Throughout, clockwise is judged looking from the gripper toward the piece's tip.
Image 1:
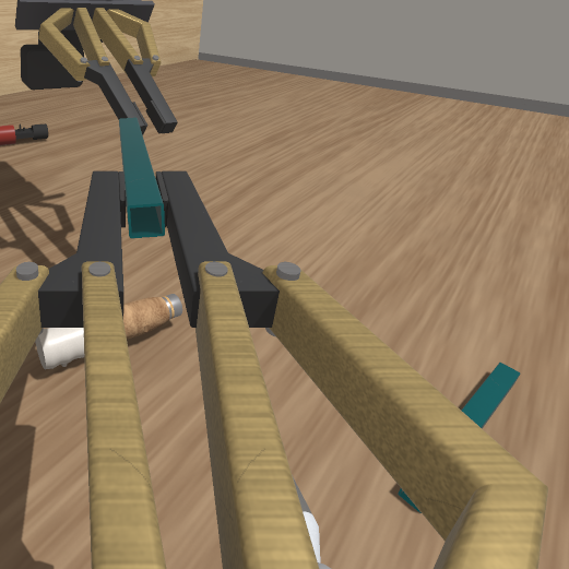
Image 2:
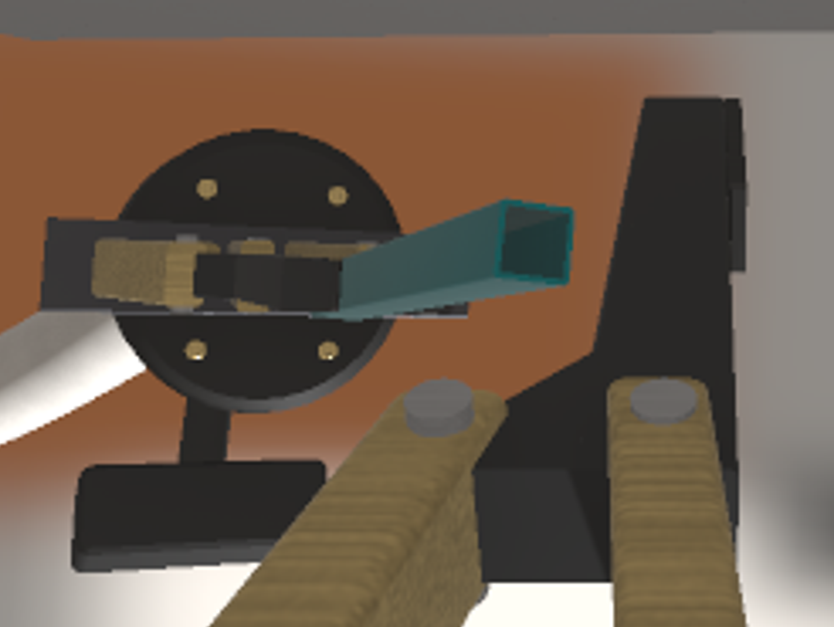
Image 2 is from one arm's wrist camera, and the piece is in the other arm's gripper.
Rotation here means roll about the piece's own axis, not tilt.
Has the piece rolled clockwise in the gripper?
no
